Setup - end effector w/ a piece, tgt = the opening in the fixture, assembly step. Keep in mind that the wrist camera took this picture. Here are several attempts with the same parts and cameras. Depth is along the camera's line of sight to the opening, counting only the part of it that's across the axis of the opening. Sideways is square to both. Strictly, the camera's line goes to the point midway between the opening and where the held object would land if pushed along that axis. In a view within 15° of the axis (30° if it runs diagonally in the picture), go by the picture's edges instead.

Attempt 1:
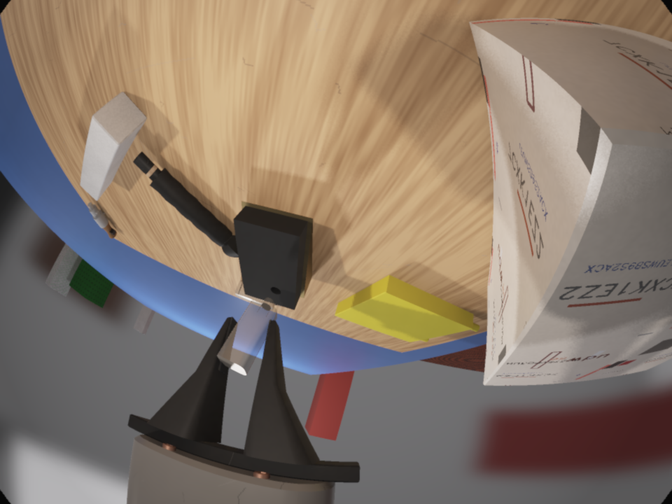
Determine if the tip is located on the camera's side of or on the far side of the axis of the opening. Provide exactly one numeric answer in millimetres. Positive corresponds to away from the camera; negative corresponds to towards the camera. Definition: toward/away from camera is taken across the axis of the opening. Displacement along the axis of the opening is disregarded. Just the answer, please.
+1.5
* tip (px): (269, 300)

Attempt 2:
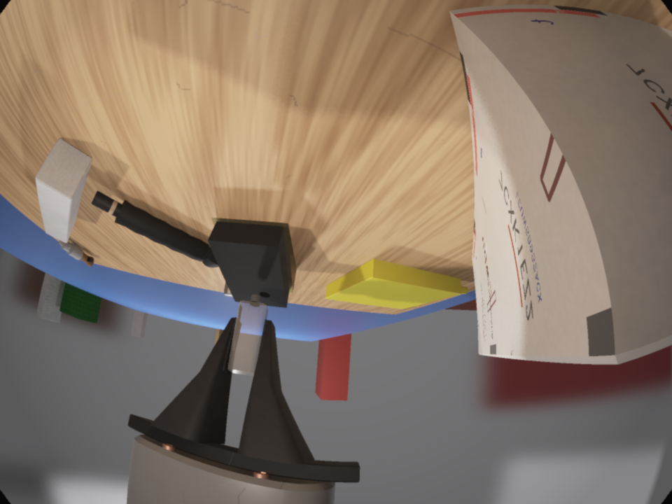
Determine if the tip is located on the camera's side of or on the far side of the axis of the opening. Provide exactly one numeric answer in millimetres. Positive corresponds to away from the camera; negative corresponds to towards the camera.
-1.3
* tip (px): (256, 296)

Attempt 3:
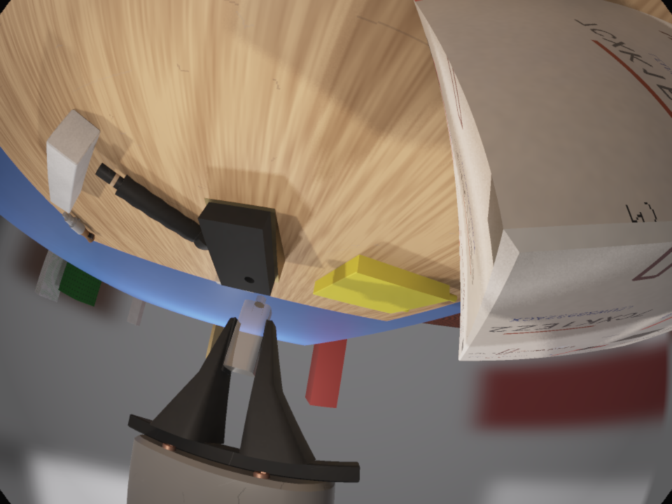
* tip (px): (261, 297)

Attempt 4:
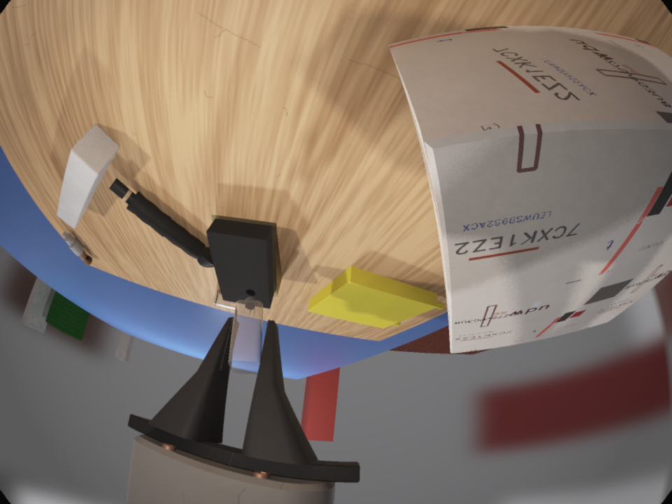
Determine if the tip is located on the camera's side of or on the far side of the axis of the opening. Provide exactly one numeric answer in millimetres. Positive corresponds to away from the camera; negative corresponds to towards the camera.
-6.3
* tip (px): (250, 299)

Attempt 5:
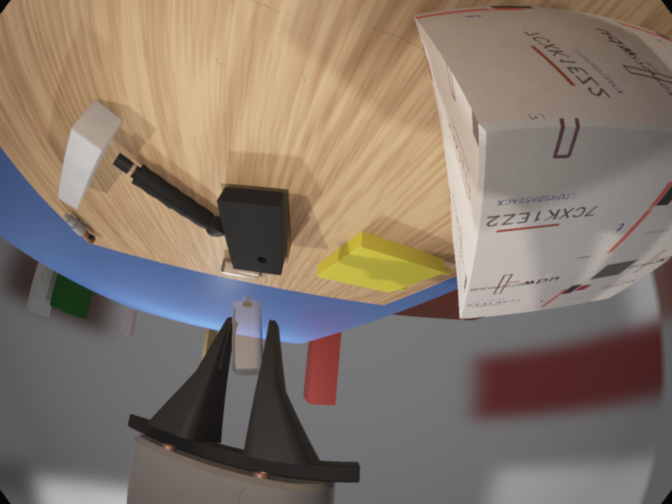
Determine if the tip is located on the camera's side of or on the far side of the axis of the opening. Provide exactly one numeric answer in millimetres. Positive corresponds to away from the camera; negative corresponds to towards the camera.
+1.1
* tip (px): (247, 297)

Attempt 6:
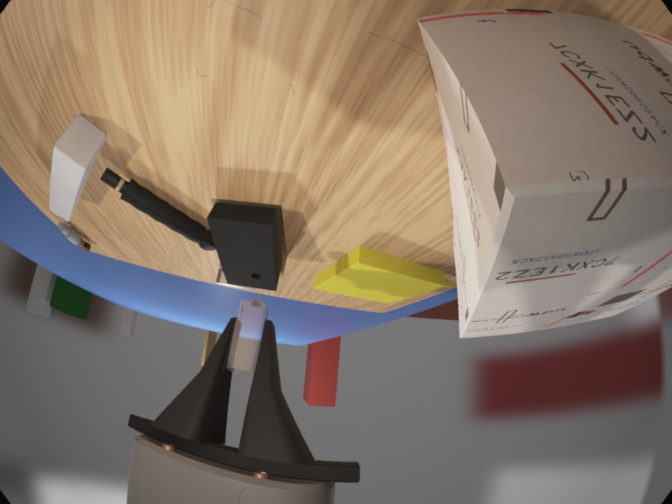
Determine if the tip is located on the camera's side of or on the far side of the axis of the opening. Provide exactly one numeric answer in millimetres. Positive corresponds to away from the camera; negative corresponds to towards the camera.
-2.7
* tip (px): (257, 297)

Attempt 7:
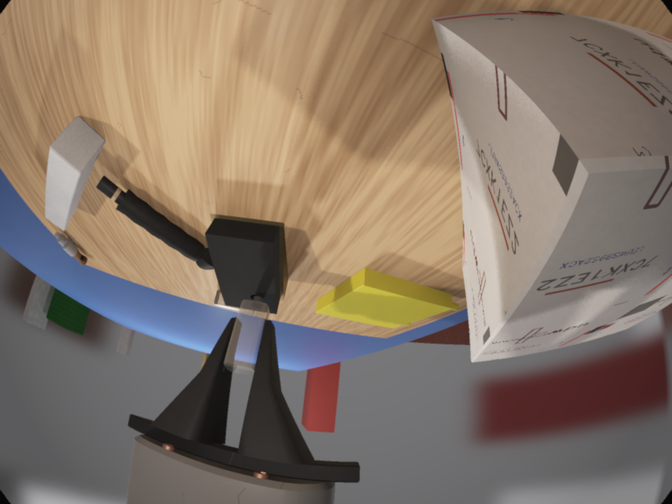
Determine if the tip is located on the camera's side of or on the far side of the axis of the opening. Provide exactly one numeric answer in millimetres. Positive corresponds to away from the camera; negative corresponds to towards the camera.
-0.8
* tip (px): (258, 298)
